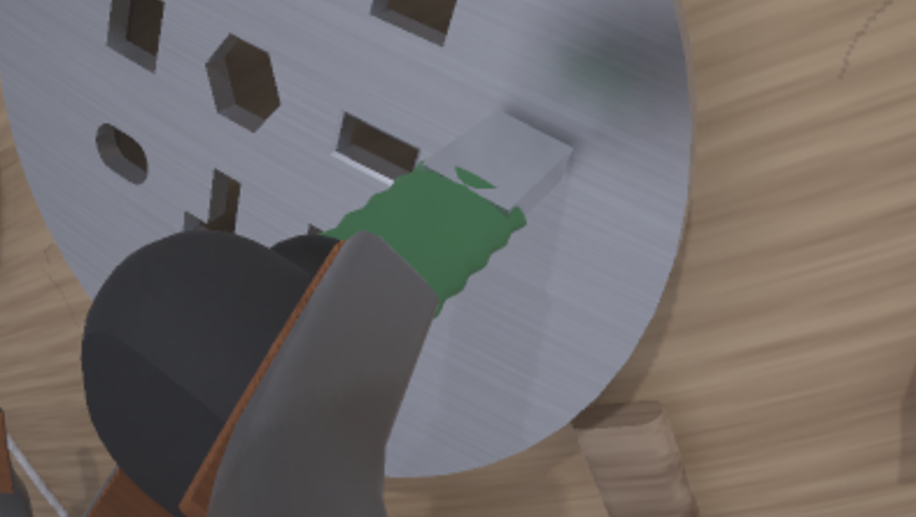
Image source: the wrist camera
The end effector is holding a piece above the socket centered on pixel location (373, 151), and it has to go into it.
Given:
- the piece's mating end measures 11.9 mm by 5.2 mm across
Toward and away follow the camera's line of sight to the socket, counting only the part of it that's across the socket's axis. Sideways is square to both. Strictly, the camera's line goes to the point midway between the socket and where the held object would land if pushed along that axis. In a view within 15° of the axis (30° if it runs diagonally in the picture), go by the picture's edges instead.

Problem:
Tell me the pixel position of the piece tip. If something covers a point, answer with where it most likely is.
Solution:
[530, 143]
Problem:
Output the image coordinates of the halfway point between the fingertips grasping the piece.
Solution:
[279, 357]
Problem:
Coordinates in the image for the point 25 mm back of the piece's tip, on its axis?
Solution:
[439, 220]
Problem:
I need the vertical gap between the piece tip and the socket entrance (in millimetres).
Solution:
1.2
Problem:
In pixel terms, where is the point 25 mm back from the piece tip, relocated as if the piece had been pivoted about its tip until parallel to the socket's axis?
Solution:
[453, 214]
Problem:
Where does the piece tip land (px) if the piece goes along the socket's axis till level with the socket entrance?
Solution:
[533, 141]
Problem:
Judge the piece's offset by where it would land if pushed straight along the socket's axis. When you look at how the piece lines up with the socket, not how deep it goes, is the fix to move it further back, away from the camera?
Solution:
Yes
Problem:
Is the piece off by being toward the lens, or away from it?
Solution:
Toward the lens, 23.2 mm.
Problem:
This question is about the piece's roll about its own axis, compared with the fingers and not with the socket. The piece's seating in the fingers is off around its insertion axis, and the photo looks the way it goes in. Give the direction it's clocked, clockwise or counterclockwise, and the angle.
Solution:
counterclockwise, 28°
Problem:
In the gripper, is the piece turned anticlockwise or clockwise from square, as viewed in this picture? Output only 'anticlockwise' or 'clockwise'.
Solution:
anticlockwise
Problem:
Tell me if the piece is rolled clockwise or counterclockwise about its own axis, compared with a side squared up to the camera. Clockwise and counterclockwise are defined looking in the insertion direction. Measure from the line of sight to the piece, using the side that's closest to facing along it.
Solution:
counterclockwise
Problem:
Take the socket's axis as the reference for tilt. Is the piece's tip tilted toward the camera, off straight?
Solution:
Yes.
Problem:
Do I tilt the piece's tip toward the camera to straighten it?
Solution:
No.
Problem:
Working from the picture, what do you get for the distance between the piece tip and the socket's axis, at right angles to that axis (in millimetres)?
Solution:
26.4
